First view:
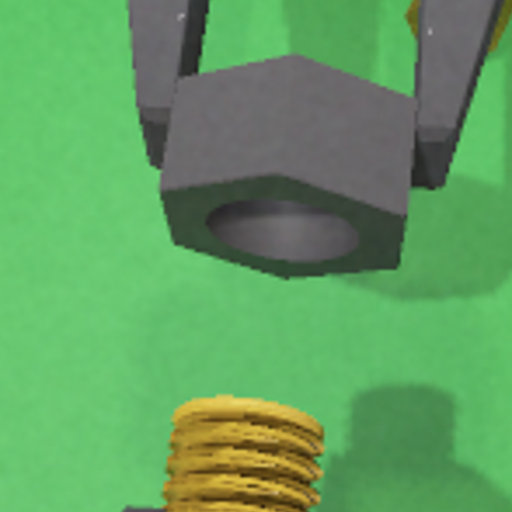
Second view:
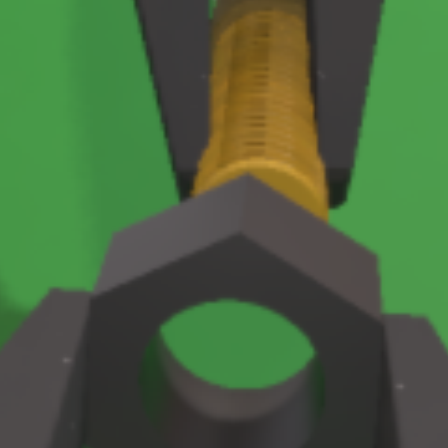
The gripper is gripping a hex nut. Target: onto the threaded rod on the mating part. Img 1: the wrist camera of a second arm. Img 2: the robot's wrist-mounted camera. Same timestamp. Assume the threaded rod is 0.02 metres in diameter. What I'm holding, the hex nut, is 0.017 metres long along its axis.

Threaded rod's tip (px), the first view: [249, 421]
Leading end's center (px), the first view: [282, 231]
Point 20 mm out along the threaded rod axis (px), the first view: [265, 278]
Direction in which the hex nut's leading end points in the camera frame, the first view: [-0.16, 0.90, -0.40]
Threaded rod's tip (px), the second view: [259, 225]
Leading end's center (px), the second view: [240, 312]
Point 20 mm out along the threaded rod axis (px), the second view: [254, 299]
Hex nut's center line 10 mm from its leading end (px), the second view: [235, 354]
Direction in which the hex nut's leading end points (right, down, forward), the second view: [0.11, -0.22, 0.97]
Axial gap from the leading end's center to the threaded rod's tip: 26 mm
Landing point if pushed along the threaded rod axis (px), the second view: [248, 212]
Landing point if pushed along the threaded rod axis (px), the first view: [261, 418]
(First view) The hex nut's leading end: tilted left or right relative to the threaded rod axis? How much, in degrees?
1° left
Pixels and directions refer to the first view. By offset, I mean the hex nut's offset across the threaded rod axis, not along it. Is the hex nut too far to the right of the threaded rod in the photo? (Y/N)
Y
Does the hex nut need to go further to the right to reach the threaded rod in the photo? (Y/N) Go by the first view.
N
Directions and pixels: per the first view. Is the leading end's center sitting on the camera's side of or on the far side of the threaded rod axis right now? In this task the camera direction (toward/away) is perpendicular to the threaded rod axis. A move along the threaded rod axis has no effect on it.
Camera's side
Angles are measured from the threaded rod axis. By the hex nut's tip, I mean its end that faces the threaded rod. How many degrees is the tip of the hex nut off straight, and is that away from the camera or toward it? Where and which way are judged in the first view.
3°, away from the camera
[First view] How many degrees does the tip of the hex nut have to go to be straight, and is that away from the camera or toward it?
3°, toward the camera
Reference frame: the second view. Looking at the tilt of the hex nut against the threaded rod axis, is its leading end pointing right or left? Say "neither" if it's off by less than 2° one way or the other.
neither
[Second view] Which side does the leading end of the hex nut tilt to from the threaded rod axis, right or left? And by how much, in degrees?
1° right
